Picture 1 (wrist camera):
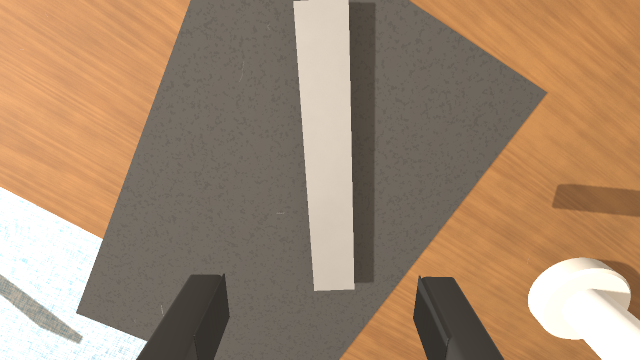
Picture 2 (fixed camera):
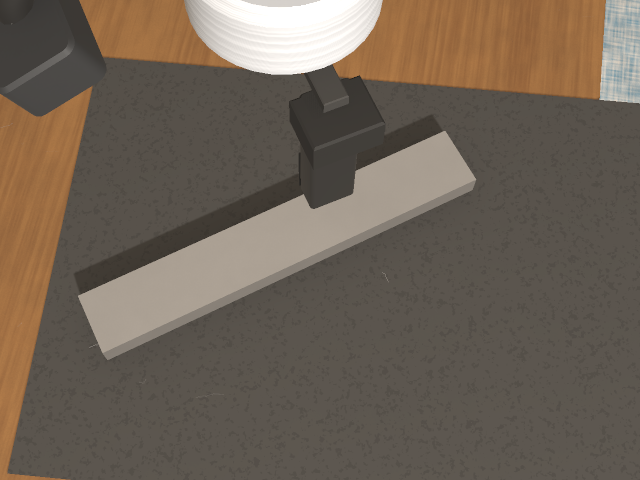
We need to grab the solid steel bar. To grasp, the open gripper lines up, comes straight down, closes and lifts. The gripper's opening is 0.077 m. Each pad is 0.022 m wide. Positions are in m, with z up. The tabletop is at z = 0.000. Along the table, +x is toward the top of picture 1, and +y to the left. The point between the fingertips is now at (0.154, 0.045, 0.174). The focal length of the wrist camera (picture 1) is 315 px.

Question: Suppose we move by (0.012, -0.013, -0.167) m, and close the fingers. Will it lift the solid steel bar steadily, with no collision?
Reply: Yes

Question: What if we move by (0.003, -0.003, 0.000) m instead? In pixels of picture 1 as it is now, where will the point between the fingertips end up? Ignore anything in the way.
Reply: (328, 291)

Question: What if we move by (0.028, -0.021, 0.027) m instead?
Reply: (391, 282)

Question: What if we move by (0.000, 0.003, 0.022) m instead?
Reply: (312, 341)

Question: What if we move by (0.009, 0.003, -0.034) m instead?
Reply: (316, 235)
